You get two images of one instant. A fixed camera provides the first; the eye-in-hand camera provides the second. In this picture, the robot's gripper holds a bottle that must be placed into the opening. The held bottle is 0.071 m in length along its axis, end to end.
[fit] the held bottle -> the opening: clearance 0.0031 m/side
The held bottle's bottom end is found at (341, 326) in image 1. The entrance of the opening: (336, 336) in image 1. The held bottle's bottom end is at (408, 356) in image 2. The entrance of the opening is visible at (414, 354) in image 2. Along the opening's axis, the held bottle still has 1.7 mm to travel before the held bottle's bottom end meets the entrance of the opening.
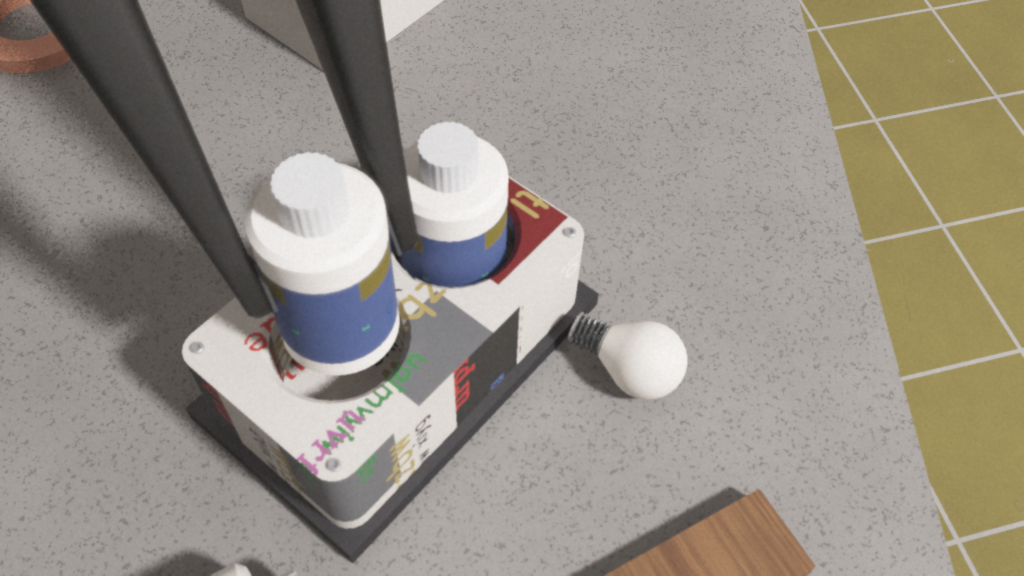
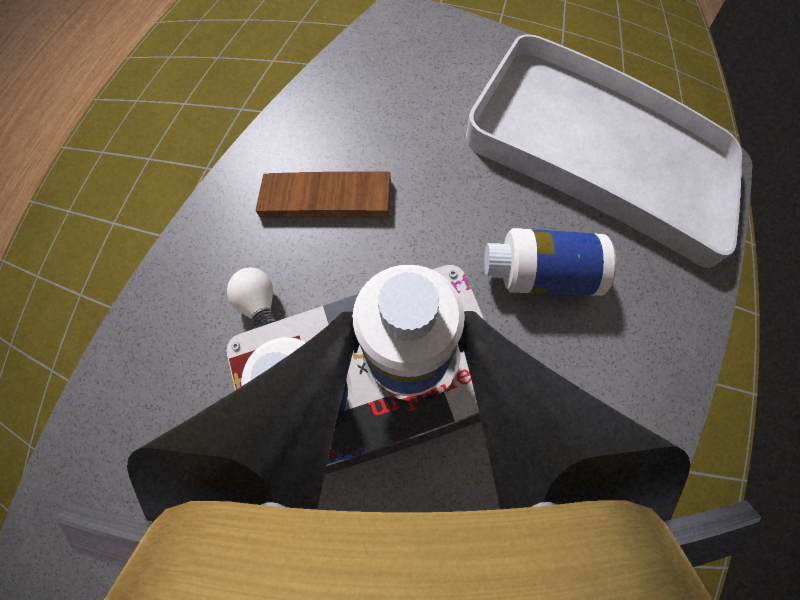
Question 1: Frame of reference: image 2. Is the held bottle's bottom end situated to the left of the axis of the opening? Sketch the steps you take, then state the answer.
Lower end at (408, 356), opening at (414, 354)
Gap along the axis ≈ 1.7 mm
Pushed straight in, it lands at (408, 357)
Its miss has a component of 5.9 px left
Scale that way ≈ 2.26 px/mm
Offset = 5.9 / 2.26 = 2.6 mm
Answer: yes

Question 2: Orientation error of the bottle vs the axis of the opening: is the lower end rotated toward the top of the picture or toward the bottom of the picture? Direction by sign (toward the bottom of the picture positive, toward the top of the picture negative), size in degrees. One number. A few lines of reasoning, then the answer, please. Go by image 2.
Lower end at (408, 356)
50 mm back along its center line: (408, 322)
If it were straight, that would be at (408, 325)
The difference has a component of 3.6 px toward the top of the picture
At about 2.91 px/mm, that's 3.6 / 2.91 = 1.2 mm
Its back end leans asin(1.2 / 50) = 1° that way, so its lower end points toward the bottom of the picture
Answer: 1

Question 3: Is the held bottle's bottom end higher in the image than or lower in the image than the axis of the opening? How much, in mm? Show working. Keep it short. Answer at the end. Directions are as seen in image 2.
Lower end at (408, 356), opening at (414, 354)
Gap along the axis ≈ 1.7 mm
Pushed straight in, it lands at (408, 357)
Its miss has a component of 3.5 px toward the bottom of the picture
Scale that way ≈ 2.2 px/mm
Offset = 3.5 / 2.2 = 1.6 mm
Answer: lower, 1.6 mm

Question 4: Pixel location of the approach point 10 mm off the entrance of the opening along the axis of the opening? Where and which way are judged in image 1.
(331, 319)

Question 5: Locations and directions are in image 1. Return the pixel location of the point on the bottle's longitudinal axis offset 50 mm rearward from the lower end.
(319, 230)

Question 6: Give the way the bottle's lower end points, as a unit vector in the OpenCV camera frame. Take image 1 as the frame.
[-0.03, 0.53, 0.84]

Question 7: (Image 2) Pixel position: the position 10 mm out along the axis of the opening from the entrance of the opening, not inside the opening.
(414, 349)

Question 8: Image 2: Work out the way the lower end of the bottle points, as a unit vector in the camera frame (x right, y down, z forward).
[0.02, 0.35, 0.94]

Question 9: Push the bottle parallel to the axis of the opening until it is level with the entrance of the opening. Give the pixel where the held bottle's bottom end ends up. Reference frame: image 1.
(341, 329)
